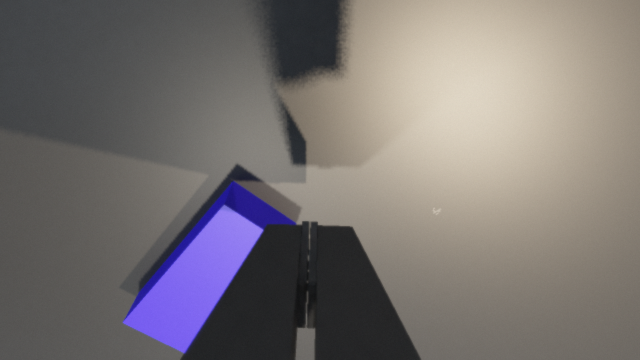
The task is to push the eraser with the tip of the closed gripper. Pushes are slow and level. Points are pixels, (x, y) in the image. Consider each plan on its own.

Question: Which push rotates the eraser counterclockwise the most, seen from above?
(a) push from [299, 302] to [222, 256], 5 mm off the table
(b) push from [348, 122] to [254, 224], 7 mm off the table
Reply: (a)

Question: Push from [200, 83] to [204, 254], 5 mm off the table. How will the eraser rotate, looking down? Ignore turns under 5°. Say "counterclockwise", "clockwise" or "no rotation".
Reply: clockwise

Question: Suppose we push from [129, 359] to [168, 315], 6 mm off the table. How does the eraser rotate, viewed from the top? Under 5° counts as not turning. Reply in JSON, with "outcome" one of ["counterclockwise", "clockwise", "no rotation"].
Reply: {"outcome": "no rotation"}

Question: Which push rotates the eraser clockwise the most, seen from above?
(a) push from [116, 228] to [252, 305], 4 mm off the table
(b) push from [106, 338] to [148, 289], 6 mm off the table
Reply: (b)
